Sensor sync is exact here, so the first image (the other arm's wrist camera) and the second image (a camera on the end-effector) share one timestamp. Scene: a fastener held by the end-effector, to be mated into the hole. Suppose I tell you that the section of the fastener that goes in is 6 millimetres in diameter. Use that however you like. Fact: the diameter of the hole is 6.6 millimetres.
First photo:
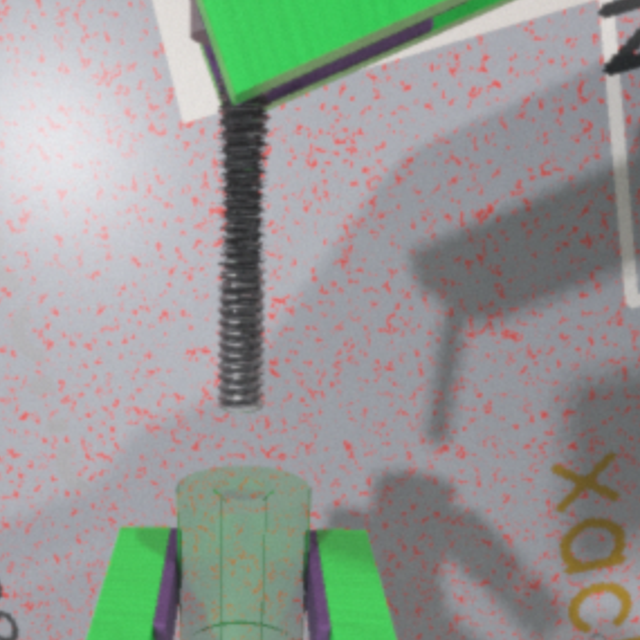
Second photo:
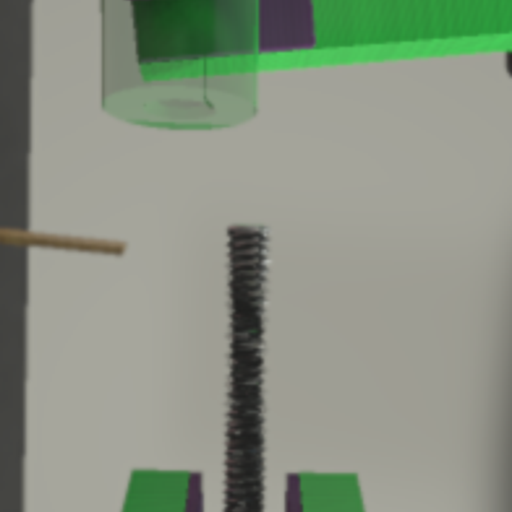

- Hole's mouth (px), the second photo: x=179, y=110
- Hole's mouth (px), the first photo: x=243, y=487
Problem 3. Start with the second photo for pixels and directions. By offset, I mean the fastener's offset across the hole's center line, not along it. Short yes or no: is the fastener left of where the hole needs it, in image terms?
No
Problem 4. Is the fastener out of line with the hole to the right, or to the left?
right
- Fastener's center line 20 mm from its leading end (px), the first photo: x=242, y=236
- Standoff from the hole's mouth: 14.3 mm
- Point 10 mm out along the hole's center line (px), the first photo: x=244, y=420
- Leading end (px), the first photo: x=240, y=407
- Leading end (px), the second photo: x=248, y=227
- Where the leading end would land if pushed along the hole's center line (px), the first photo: x=239, y=512
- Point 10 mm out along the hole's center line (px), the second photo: x=179, y=190
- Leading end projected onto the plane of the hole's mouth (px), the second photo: x=250, y=113
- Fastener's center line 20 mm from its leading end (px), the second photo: x=246, y=381
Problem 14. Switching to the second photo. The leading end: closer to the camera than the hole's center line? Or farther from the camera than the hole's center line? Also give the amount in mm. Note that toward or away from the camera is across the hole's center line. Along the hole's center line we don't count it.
0.6 mm farther
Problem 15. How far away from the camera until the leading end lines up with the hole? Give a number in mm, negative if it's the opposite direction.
-0.6
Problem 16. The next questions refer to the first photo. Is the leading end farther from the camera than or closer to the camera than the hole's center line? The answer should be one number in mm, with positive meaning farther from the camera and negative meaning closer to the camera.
-9.0
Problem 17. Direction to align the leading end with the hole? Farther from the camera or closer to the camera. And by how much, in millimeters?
9.0 mm farther
